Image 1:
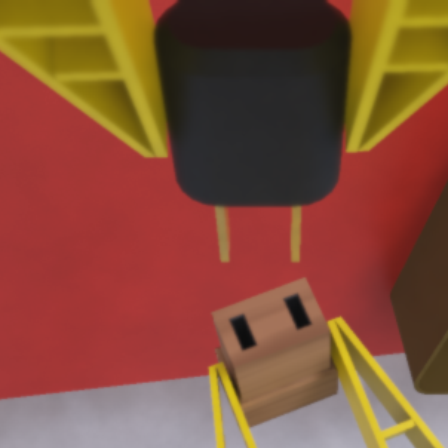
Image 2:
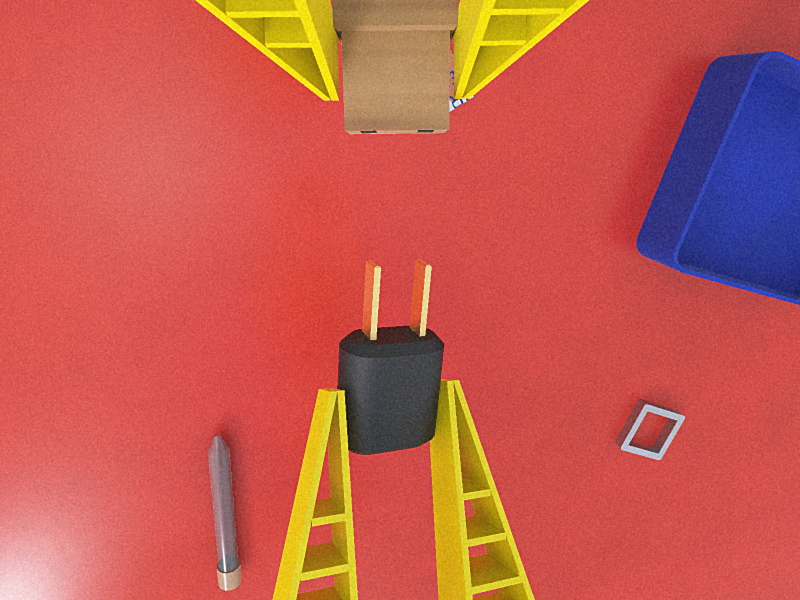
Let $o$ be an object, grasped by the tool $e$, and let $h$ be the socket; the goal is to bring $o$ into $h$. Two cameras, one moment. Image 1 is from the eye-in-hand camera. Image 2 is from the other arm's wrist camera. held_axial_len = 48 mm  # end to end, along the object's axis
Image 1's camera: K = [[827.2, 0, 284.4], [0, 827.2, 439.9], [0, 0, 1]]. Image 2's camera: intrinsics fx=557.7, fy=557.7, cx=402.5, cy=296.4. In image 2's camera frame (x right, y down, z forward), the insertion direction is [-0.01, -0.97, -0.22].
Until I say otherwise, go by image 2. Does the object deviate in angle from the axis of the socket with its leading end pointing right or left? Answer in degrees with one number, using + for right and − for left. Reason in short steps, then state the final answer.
Leading end at (398, 262)
30 mm back along its center line: (390, 378)
If it were straight, that would be at (400, 382)
The difference has a component of 10.5 px left
At about 4.01 px/mm, that's 10.5 / 4.01 = 2.6 mm
Its back end leans asin(2.6 / 30) = 5° that way, so its leading end points right
Answer: +5
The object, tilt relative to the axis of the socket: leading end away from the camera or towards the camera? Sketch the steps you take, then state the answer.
Leading end at (398, 262)
30 mm back along its center line: (390, 378)
If it were straight, that would be at (400, 382)
The difference has a component of 3.3 px away from the camera
At about 1.48 px/mm, that's 3.3 / 1.48 = 2.2 mm
Its back end leans asin(2.2 / 30) = 4° that way, so its leading end points towards the camera
Answer: towards
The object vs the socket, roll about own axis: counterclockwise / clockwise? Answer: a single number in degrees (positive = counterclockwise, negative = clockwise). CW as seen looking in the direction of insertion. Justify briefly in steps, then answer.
Across its leading end, its midline runs from (370, 263) to (426, 261)
Matched to the socket, that would run from (368, 260) to (428, 264)
So it's rolled about 22° clockwise
Answer: -22
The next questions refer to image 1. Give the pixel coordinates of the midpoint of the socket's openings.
(270, 321)
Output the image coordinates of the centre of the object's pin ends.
(260, 248)
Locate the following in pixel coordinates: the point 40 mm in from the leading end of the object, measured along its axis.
(253, 67)
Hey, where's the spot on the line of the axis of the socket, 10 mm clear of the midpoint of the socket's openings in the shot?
(267, 299)
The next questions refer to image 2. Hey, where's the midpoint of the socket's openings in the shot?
(397, 131)
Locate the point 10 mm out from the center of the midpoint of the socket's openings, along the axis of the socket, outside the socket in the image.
(397, 177)
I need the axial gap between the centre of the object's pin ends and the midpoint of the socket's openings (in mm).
29.6 mm
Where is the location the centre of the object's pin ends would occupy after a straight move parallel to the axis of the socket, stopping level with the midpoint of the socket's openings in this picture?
(397, 131)
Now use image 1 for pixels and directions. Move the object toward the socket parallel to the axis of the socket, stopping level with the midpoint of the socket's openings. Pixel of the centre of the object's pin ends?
(270, 323)
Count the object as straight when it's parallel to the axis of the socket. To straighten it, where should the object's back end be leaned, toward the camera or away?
It should be leaned toward the camera.
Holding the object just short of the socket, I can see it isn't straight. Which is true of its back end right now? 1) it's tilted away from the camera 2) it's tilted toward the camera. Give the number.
1
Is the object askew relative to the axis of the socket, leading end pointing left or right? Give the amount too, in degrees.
left, 4 degrees
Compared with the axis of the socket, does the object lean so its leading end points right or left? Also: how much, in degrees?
left, 4 degrees
